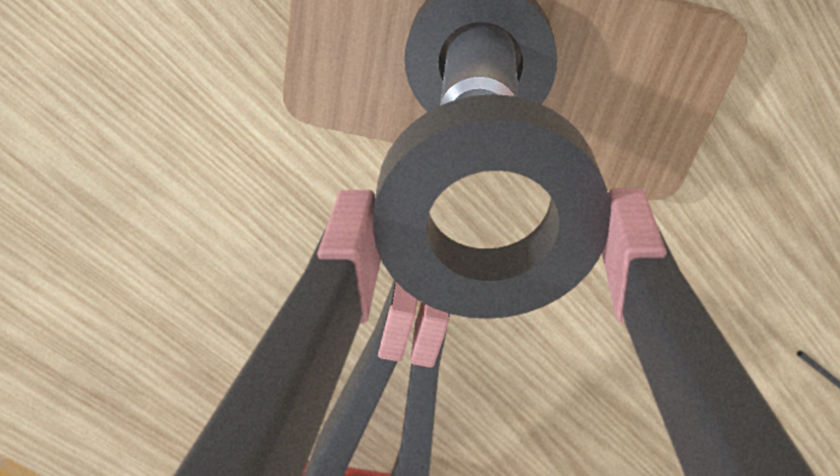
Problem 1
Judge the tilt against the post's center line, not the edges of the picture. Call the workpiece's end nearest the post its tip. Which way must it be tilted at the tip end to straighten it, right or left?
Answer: right

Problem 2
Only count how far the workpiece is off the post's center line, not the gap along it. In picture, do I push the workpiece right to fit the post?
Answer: No

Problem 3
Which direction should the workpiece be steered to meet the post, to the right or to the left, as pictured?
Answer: It should be steered to the left.

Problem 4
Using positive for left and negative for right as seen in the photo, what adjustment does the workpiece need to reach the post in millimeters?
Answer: +2.3 mm

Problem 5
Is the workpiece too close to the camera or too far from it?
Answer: Too close

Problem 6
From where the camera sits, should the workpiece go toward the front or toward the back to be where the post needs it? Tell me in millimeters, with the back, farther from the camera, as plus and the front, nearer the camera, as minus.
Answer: +1.5 mm
